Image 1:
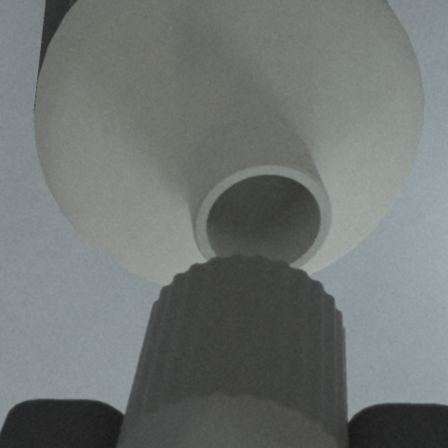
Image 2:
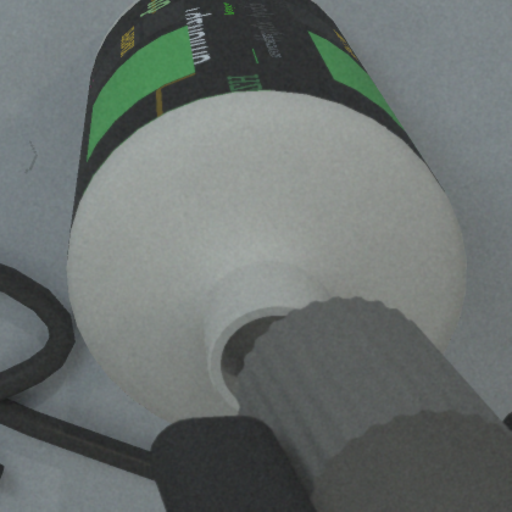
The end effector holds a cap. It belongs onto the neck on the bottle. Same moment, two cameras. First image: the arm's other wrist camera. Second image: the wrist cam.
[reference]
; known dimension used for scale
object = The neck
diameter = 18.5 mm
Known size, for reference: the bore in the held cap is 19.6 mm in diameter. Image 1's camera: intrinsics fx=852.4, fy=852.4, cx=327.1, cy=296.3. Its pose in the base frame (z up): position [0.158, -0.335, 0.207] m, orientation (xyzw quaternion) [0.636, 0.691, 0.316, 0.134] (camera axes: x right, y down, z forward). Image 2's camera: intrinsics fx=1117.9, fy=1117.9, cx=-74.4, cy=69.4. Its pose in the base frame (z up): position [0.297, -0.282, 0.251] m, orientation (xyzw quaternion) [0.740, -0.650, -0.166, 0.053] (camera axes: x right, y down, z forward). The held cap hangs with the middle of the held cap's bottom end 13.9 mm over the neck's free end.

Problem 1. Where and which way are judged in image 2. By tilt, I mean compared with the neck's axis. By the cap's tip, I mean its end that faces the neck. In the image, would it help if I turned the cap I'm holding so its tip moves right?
Yes
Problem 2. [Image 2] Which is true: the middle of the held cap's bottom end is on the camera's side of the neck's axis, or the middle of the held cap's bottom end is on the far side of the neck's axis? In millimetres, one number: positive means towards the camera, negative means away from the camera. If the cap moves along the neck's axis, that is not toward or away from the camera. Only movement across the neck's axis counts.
4.9
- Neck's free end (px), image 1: [264, 225]
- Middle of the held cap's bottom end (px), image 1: [247, 334]
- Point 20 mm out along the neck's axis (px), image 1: [292, 321]
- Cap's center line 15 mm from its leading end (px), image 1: [237, 424]
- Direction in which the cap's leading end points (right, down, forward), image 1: [0.00, -0.61, 0.79]
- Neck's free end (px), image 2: [279, 366]
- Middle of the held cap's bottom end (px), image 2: [334, 385]
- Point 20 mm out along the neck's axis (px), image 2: [299, 459]
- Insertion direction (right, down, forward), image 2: [0.18, -0.29, 0.94]
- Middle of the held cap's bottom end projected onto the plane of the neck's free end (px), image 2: [317, 326]
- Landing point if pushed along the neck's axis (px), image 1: [232, 268]
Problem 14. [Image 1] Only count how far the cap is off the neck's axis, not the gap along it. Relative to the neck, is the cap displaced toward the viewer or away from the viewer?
Away from the viewer
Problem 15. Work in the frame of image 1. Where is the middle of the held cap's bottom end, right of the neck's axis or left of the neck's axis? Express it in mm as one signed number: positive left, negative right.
5.4
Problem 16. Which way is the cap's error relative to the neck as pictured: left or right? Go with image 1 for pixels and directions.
Left
